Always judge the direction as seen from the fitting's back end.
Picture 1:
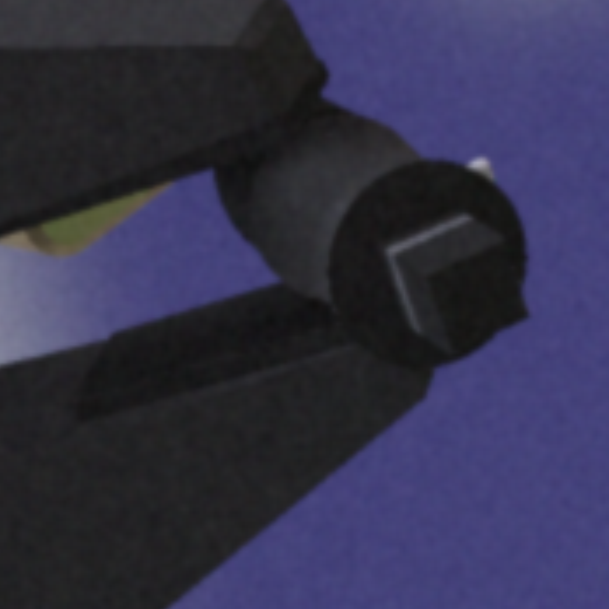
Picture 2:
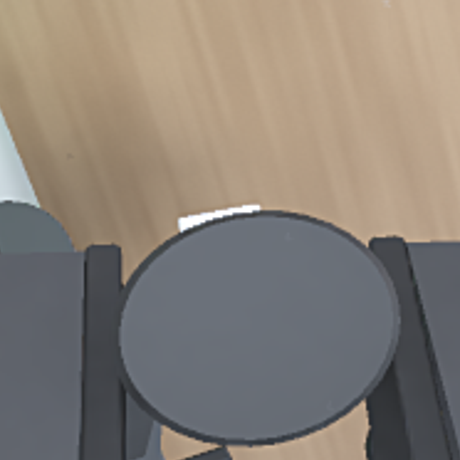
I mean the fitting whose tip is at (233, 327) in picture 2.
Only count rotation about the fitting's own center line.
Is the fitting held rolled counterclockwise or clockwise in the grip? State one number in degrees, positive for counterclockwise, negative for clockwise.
8
